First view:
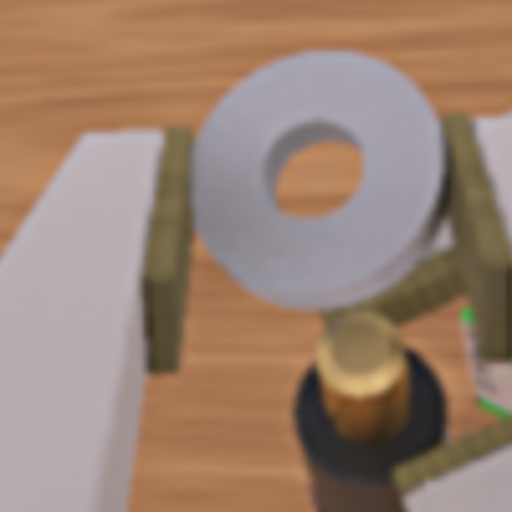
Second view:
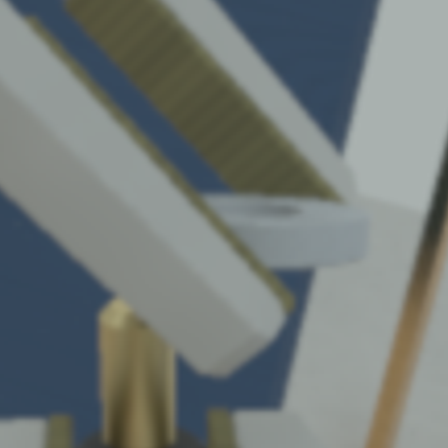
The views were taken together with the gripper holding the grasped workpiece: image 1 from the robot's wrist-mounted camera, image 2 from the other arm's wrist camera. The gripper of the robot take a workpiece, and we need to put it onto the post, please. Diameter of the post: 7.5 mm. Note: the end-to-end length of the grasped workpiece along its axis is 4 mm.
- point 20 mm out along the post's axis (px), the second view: x=129, y=113
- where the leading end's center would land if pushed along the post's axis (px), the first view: x=330, y=217

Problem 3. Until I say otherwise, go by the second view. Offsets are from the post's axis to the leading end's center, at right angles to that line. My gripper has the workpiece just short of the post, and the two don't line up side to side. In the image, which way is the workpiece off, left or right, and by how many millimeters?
Right, 12.2 mm

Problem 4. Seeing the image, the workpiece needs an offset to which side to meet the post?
The left

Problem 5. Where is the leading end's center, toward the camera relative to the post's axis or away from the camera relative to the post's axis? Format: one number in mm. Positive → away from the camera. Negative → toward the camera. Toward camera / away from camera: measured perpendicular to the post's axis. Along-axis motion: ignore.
-1.8

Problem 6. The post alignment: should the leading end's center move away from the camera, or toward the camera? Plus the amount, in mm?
1.8 mm away
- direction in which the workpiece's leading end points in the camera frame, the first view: [0.31, 0.38, 0.87]
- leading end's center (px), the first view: x=325, y=188
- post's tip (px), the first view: x=359, y=348
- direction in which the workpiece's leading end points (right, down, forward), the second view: [-0.02, 0.97, 0.25]
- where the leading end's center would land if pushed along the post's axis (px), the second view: x=256, y=307
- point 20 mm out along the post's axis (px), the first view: x=344, y=260
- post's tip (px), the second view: x=135, y=303

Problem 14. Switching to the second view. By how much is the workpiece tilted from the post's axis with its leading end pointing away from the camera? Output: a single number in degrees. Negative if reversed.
-10

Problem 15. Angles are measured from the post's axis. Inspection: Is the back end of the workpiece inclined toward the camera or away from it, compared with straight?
The back end is inclined 10° away from the camera.
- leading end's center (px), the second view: x=256, y=250
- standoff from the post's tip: 6.1 mm
